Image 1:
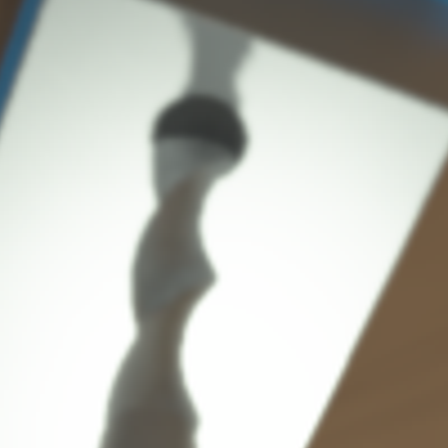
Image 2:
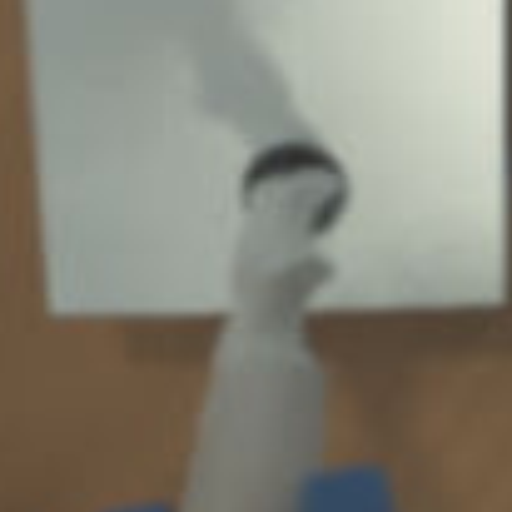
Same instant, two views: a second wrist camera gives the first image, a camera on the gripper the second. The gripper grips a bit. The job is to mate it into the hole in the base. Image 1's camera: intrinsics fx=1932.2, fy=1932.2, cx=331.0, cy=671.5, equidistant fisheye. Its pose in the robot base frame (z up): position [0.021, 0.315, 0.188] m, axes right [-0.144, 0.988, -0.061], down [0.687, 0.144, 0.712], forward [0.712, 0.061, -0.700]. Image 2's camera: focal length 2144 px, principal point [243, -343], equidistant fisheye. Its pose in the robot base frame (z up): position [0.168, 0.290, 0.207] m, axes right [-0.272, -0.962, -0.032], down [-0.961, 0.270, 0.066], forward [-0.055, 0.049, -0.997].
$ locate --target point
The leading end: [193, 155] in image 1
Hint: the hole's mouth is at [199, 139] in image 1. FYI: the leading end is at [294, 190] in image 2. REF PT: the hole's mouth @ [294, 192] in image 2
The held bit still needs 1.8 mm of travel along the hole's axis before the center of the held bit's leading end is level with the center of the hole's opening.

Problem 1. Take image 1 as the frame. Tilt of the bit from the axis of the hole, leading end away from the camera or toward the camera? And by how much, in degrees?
Toward, 4°
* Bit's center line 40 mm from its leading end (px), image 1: [153, 415]
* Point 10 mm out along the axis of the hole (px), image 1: [189, 186]
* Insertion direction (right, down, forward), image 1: [0.03, -0.66, 0.75]
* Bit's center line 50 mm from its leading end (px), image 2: [260, 450]
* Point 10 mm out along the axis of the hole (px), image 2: [293, 239]
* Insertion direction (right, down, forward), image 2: [0.03, -0.15, 0.99]
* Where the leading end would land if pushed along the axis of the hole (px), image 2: [294, 182]
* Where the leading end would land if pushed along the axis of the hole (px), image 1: [195, 147]
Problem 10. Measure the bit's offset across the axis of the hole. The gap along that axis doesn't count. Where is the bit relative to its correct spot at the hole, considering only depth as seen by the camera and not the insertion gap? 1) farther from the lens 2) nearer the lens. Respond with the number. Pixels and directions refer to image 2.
2
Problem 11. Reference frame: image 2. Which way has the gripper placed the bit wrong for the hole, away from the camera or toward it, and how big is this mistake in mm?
Toward the camera, 0.9 mm.
